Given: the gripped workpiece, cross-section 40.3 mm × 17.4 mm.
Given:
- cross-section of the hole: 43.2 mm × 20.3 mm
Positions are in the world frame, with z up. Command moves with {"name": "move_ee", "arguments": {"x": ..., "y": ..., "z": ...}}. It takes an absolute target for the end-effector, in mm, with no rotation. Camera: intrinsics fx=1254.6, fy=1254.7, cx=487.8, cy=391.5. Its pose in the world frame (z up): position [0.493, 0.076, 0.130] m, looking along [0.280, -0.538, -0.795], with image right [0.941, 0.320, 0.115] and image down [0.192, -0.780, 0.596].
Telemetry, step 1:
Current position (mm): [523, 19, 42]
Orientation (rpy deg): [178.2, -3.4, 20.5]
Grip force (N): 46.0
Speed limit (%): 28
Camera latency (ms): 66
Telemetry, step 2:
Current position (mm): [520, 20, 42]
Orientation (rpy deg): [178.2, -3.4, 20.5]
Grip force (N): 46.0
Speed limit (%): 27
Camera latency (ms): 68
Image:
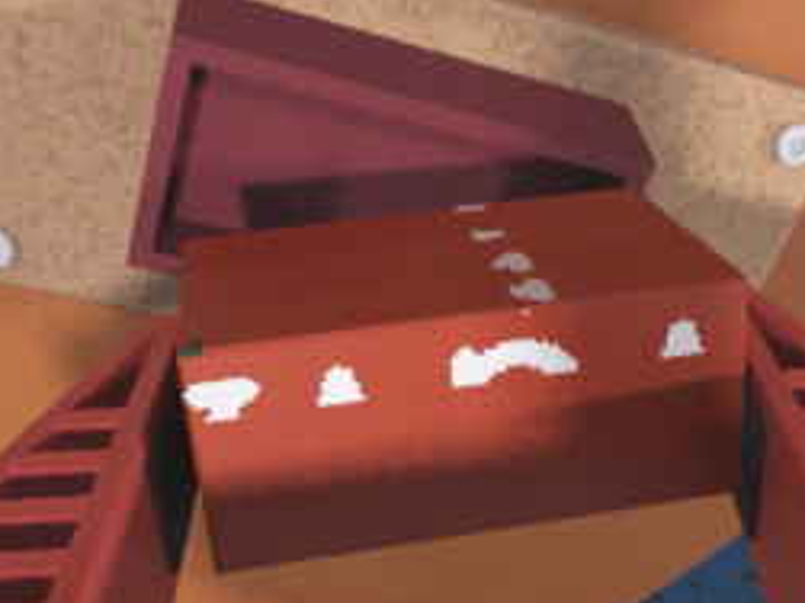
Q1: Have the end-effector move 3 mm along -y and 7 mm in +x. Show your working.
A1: Now at [520, 20, 42]
Move by [7, -3, 0]
x: 520 + 7 = 527
y: 20 - 3 = 17
z: 42 + 0 = 42
Final answer: {"name": "move_ee", "arguments": {"x": 527, "y": 17, "z": 42}}
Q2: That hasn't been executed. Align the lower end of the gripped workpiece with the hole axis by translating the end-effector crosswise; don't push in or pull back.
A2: {"name": "move_ee", "arguments": {"x": 517, "y": 21, "z": 42}}
